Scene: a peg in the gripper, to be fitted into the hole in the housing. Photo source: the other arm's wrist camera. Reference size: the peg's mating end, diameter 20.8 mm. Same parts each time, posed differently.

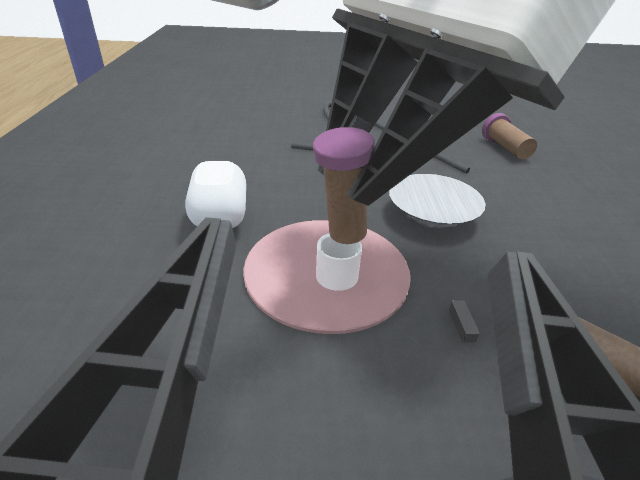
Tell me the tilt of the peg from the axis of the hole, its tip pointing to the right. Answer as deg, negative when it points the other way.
6

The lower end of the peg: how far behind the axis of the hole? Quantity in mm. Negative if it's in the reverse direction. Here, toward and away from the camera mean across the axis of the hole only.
-3.8

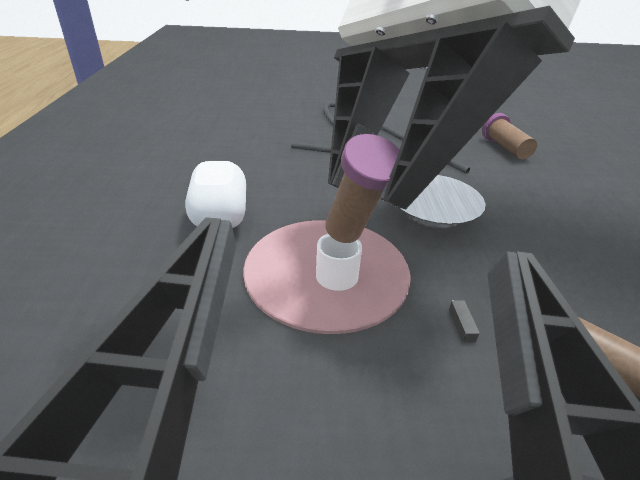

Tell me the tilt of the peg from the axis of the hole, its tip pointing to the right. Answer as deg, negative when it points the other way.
-12

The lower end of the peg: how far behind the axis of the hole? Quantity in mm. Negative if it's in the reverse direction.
-2.8

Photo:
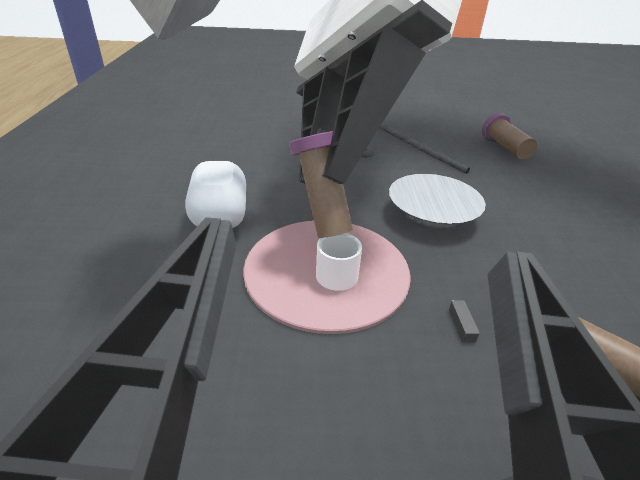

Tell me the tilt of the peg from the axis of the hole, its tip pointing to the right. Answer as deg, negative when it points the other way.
17

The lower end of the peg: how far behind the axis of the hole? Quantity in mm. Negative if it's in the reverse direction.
3.9

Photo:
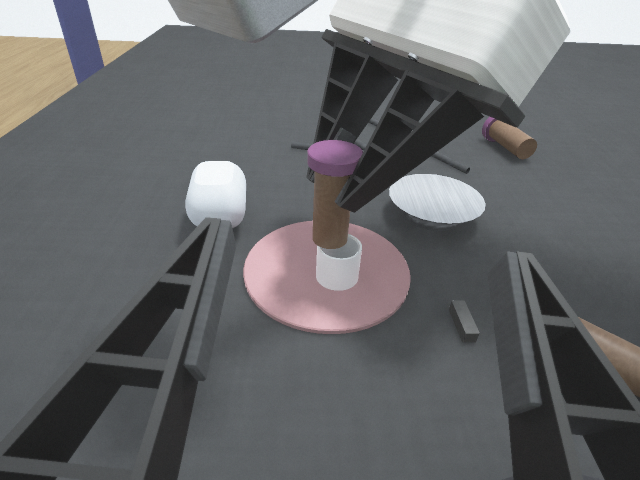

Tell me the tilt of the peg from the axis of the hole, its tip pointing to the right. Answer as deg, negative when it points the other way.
0

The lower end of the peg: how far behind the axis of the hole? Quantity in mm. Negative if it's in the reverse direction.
5.9

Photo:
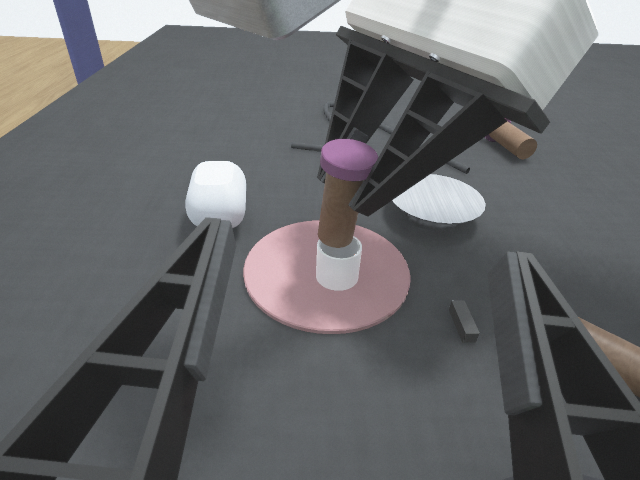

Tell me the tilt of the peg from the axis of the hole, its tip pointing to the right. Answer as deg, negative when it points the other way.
-4

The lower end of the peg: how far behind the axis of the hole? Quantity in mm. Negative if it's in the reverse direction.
5.5

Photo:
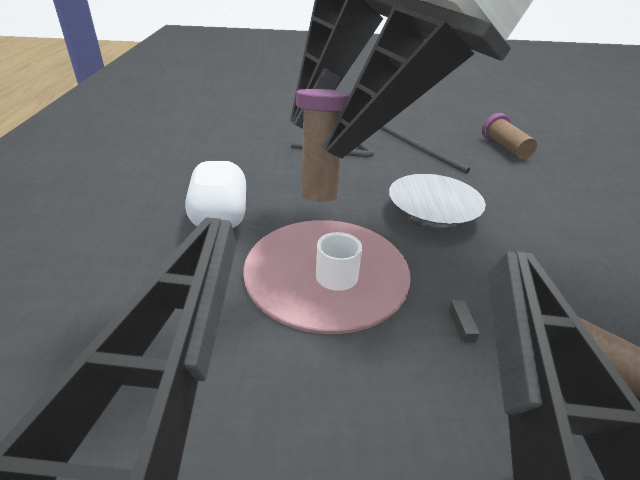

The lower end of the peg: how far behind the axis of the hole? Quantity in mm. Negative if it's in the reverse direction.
12.2

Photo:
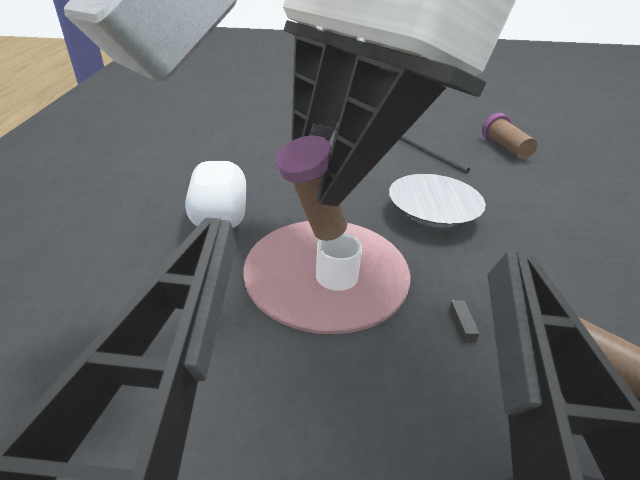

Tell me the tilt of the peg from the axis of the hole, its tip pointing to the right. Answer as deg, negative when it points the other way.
17

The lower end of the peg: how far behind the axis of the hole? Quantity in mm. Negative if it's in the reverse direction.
10.1
